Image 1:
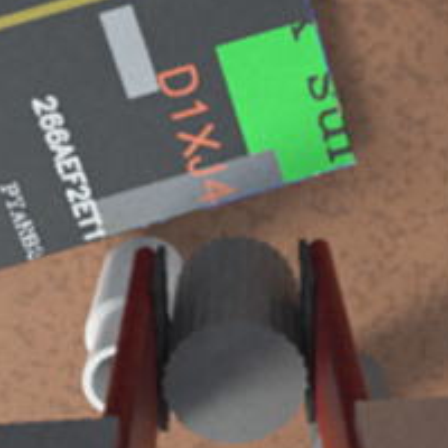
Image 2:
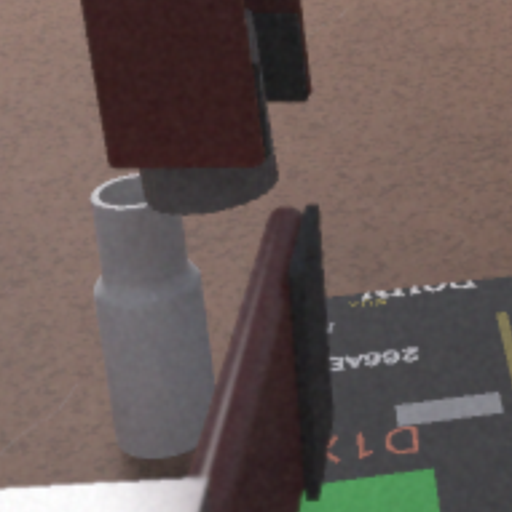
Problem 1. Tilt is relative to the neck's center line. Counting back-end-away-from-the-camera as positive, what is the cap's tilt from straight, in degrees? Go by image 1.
3.8 degrees
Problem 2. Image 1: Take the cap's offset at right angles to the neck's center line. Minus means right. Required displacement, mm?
18.3 mm
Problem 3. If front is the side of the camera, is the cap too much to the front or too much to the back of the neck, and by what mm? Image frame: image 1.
Too much to the front, 24.5 mm.
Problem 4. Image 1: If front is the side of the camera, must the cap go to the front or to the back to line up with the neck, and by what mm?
To the back, 24.5 mm.
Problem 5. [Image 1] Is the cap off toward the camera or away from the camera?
toward the camera
